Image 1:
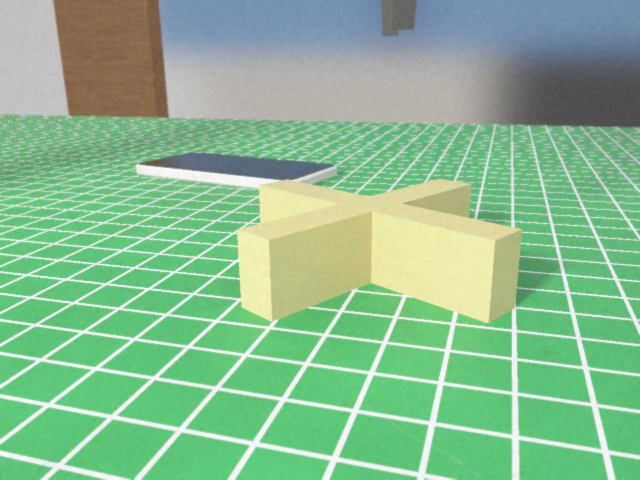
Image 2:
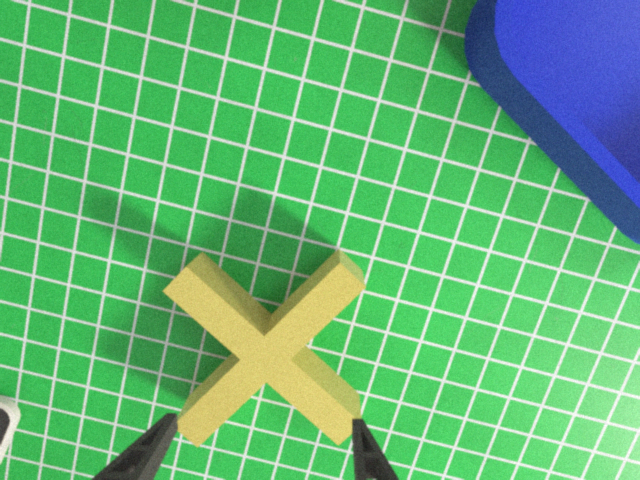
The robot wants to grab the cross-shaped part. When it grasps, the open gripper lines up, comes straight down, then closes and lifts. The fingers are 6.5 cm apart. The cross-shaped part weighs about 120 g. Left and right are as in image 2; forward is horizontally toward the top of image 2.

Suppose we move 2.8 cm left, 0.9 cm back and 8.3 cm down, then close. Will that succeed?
No.
